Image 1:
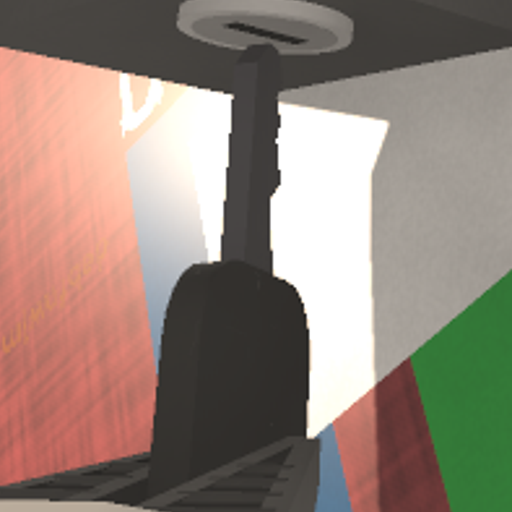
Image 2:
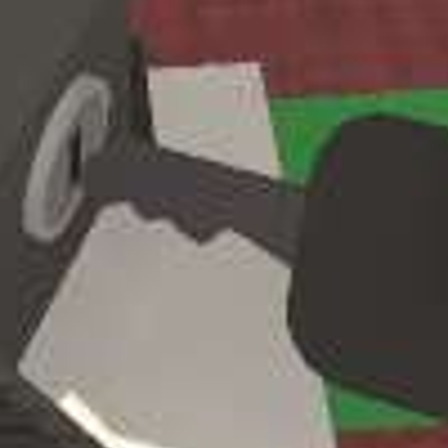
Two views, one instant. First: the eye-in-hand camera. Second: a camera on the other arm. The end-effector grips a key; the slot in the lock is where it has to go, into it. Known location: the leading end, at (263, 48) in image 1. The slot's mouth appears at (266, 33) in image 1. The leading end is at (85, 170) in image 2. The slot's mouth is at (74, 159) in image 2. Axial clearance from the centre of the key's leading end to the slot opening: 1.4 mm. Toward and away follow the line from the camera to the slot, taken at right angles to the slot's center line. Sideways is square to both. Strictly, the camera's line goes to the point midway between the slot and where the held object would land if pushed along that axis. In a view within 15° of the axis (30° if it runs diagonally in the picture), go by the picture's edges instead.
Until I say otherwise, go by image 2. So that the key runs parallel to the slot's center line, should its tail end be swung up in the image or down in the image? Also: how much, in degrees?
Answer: 6° down
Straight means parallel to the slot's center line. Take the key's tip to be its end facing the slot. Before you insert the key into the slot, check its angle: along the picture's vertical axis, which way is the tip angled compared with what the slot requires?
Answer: Down
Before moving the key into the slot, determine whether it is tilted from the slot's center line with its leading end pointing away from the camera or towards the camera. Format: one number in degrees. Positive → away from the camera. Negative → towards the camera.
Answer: -4
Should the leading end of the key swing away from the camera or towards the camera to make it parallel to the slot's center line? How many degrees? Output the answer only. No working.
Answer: 4° away
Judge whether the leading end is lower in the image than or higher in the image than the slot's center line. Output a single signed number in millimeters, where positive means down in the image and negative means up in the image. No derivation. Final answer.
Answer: +0.6
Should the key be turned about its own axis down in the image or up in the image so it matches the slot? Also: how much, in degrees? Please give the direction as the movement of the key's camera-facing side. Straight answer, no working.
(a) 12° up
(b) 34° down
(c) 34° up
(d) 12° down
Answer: b
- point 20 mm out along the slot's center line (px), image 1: (236, 230)
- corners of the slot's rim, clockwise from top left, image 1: (218, 25), (235, 21), (311, 41), (294, 44)
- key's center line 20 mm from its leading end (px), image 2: (272, 223)
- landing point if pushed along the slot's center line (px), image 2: (72, 165)
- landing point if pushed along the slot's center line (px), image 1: (265, 34)
